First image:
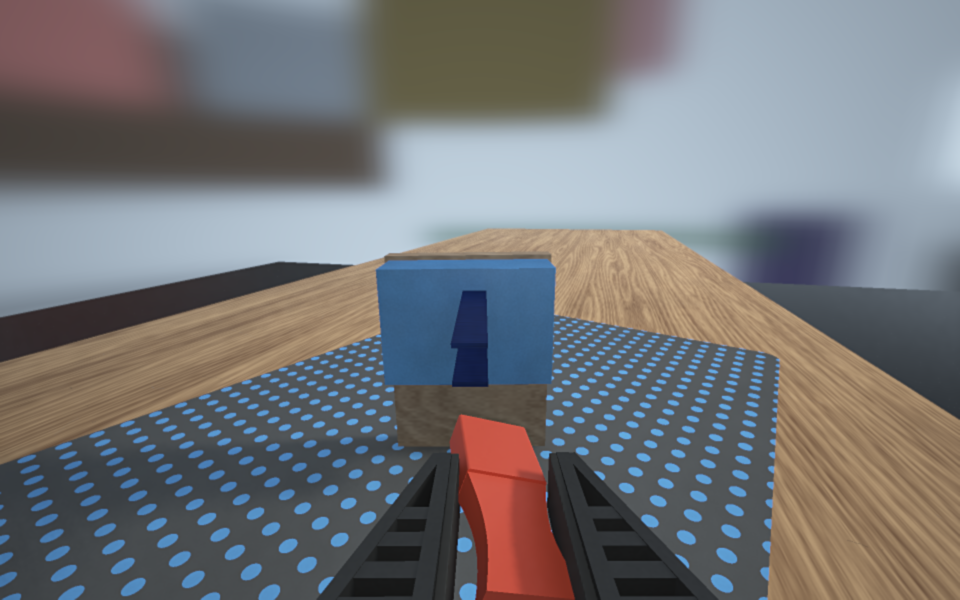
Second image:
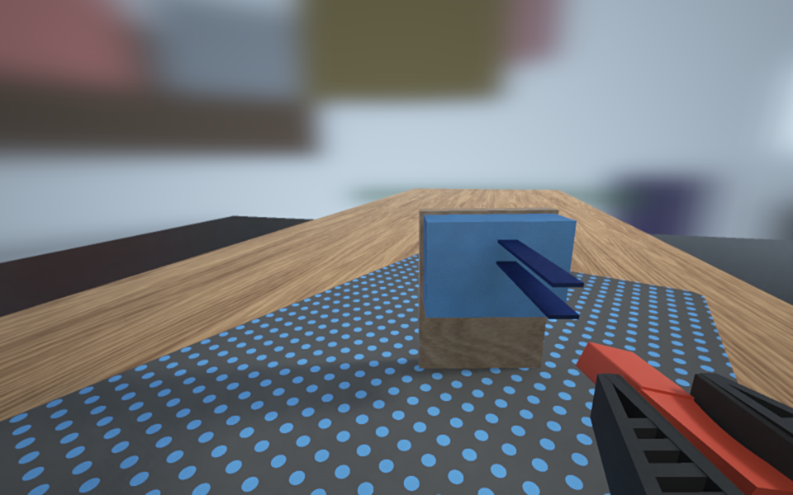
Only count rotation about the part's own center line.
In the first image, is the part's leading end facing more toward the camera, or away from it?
Away

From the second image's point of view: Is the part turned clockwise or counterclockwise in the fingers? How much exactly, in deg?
19° clockwise

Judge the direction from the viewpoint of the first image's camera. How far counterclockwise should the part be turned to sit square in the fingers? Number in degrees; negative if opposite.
19

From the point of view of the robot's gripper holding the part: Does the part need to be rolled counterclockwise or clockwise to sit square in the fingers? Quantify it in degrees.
19° counterclockwise

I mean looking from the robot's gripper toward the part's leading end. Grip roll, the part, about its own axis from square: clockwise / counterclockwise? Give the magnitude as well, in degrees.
19° clockwise
